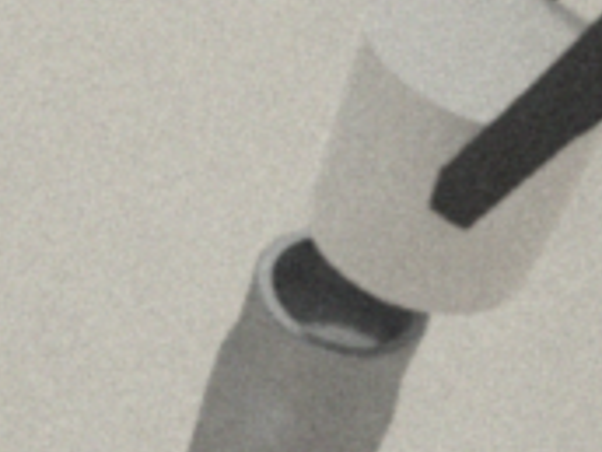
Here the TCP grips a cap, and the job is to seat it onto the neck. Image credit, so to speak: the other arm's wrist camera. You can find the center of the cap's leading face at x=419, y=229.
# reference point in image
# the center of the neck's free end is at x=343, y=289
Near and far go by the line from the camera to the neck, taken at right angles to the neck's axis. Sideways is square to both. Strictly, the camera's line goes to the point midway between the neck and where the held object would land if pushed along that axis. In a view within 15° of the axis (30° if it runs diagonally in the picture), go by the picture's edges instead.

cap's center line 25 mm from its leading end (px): x=482, y=80
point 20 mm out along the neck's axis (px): x=384, y=190

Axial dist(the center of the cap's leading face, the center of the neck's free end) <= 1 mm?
no
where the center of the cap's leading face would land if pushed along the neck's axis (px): x=383, y=307
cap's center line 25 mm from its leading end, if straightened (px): x=486, y=83

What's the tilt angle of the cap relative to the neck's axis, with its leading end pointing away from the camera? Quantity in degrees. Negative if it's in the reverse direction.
-1

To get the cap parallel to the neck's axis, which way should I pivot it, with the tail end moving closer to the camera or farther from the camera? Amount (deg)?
closer, 1°

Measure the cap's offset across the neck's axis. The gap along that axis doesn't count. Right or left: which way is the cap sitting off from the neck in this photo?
right

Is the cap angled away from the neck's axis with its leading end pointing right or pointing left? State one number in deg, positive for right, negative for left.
+1

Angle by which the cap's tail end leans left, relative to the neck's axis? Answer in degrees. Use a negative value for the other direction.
+1
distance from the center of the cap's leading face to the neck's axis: 6.7 mm
